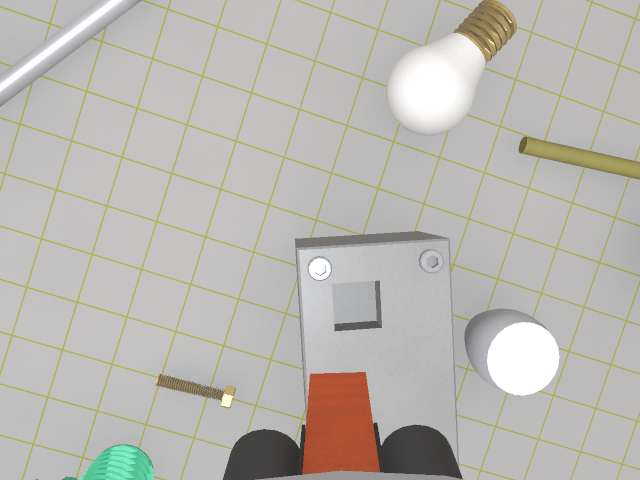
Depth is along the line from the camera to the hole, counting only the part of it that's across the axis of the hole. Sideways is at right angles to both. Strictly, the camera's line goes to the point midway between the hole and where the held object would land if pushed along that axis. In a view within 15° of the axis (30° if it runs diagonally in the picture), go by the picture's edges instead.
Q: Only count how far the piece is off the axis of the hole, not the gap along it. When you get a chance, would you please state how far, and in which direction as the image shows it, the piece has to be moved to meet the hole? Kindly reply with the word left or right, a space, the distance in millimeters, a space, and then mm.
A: right 12 mm
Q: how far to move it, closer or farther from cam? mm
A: closer, 11 mm
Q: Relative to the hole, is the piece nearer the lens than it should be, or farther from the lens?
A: Farther
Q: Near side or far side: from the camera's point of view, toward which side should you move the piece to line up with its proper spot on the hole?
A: Near side
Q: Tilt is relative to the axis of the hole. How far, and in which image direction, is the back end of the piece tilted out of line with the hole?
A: 8° to the left
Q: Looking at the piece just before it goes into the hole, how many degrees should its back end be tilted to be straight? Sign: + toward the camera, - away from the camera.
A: +6°
